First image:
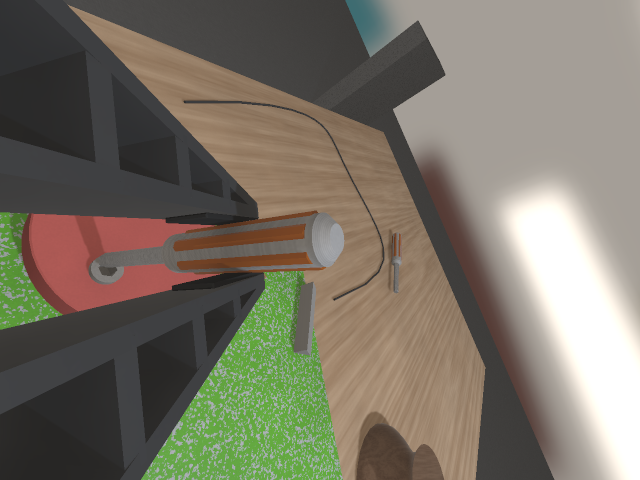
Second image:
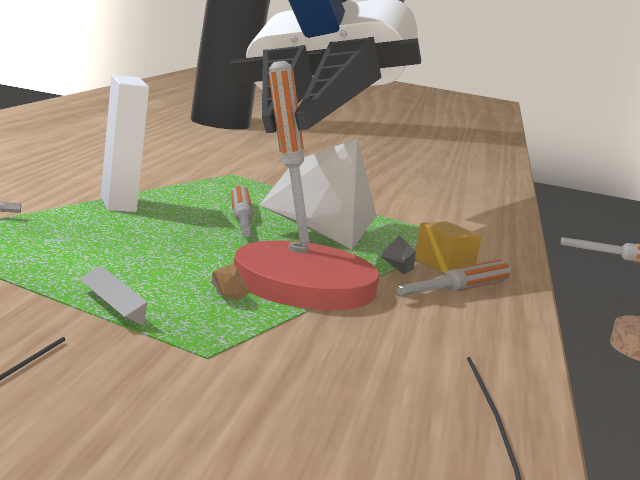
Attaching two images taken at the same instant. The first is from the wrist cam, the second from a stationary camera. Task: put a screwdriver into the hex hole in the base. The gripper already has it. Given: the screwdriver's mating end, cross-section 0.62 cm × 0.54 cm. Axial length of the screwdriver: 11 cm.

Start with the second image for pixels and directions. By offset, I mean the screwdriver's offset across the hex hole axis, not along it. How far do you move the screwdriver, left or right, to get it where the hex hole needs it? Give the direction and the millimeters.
3.4 mm left
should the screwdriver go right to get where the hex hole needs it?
no
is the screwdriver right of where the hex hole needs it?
yes
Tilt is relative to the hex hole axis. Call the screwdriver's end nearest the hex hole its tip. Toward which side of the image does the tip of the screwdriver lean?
Right
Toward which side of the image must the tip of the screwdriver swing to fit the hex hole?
Left
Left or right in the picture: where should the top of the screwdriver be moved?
Right
